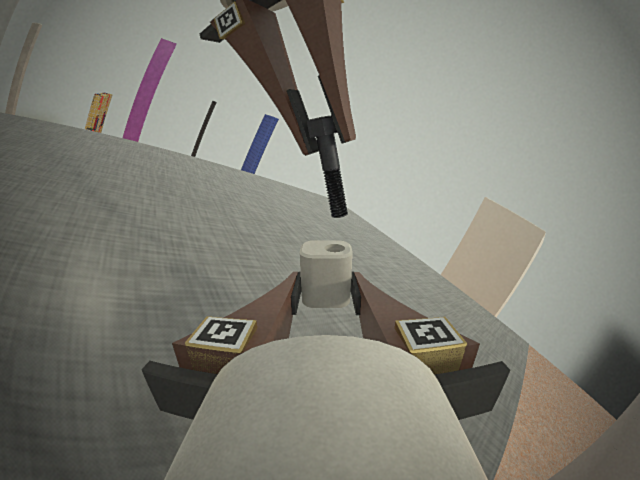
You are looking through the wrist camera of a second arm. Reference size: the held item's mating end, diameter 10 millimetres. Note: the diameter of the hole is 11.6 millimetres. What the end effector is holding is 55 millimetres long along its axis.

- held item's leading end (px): [339, 215]
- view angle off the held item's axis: 71°
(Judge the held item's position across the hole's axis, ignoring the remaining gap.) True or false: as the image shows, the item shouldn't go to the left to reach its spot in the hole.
False
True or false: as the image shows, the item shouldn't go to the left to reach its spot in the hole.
False
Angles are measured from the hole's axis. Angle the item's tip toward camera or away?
toward
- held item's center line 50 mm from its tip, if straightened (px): [340, 125]
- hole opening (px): [334, 247]
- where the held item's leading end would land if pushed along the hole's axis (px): [339, 242]
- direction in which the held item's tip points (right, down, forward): [0.18, 0.91, 0.38]
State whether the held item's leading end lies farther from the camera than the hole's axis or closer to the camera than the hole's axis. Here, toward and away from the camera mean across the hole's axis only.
farther
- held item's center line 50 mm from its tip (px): [323, 126]
